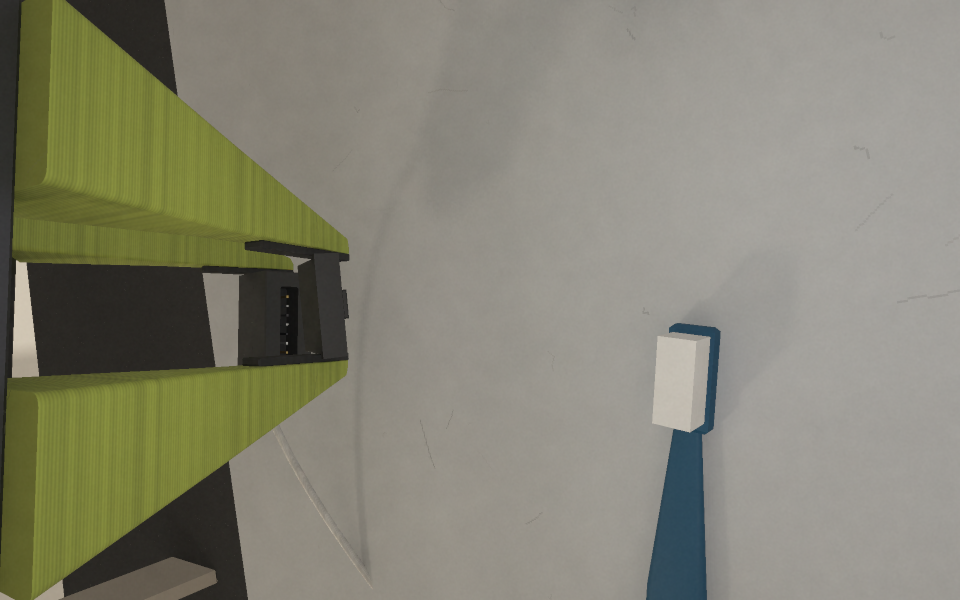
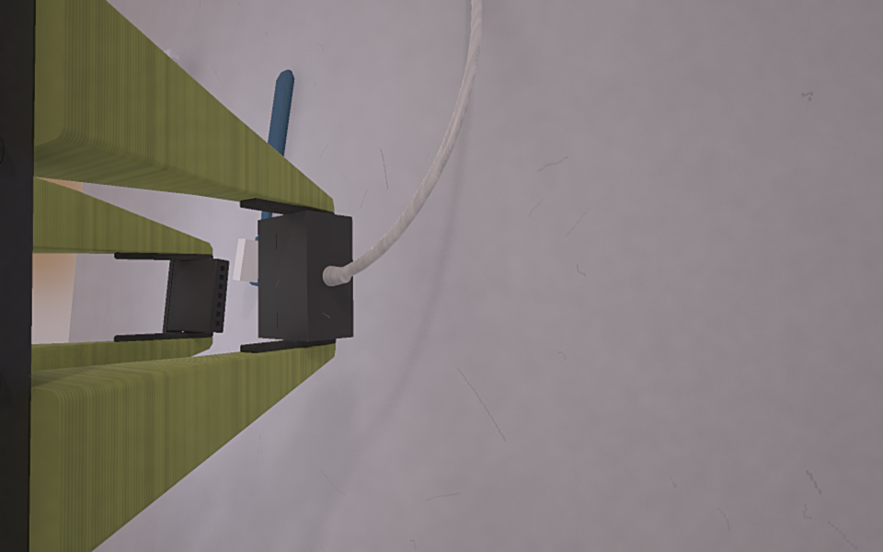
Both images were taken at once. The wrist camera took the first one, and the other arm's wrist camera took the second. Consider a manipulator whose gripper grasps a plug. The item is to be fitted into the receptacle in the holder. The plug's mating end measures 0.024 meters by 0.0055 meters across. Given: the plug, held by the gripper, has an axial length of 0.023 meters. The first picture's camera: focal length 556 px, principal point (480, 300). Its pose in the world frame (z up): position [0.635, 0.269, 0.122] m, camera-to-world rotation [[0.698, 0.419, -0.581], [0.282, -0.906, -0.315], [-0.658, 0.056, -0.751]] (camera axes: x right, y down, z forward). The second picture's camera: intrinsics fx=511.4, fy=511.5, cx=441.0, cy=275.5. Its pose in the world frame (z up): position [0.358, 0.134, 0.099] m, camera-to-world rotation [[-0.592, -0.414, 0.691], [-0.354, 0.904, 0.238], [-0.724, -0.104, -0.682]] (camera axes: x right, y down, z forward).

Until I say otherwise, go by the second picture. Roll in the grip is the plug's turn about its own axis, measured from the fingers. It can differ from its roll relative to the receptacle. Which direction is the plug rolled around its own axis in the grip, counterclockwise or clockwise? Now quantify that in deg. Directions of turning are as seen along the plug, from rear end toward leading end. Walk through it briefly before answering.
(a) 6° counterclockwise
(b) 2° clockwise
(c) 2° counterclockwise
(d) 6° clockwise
Across its leading end, its midline runs from (216, 332) to (223, 259)
Square in the fingers, that would run from (220, 332) to (220, 258)
So it's rolled about 6° counterclockwise
=> a
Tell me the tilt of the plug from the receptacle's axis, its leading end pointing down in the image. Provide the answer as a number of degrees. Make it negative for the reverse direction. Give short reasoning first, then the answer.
Leading end at (220, 295)
20 mm back along its center line: (179, 296)
If it were straight, that would be at (192, 296)
The difference has a component of 1.1 px up in the image
At about 2.88 px/mm, that's 1.1 / 2.88 = 0.4 mm
Its rear end leans asin(0.4 / 20) = 1° that way, so its leading end points down in the image
=> 1
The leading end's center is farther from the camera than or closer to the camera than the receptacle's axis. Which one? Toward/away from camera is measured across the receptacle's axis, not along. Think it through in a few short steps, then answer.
The second picture: leading end at (220, 295), receptacle at (280, 279)
The first picture: leading end at (311, 307), receptacle at (289, 324)
Let g be the gap along the axis, d the offset away from the second picture's camera, and s the offset downward in the second picture
s ≈ 4.3 mm
In the second picture it looks 19.1 mm out along the axis: 0.54 g - 0.84 d + 0.02 s = 19.1
In the first picture it looks 5.9 mm out along the axis: 0.39 g + 0.92 d + 0.05 s = 5.9
Solving: g = 27.0 mm, d = -5.3 mm
=> closer
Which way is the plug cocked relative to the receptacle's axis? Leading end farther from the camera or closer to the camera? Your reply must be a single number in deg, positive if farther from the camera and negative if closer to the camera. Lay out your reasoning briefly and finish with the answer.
Leading end at (220, 295)
20 mm back along its center line: (179, 296)
If it were straight, that would be at (192, 296)
The difference has a component of 13.7 px closer to the camera
At about 2.96 px/mm, that's 13.7 / 2.96 = 4.6 mm
Its rear end leans asin(4.6 / 20) = 13° that way, so its leading end points farther from the camera
=> 13
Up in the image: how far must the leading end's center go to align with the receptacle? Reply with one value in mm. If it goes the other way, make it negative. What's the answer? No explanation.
4.3
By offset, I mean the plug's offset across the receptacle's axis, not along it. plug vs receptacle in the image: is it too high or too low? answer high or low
low
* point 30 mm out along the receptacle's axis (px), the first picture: (333, 323)
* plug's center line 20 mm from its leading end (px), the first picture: (328, 305)
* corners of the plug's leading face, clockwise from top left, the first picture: (297, 265), (317, 264), (325, 349), (305, 351)
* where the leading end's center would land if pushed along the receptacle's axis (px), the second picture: (265, 294)
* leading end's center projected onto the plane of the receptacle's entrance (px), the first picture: (273, 310)
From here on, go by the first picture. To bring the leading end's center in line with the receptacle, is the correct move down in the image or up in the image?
down
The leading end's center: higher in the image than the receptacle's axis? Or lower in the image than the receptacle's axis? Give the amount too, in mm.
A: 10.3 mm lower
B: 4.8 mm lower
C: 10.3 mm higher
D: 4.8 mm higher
D
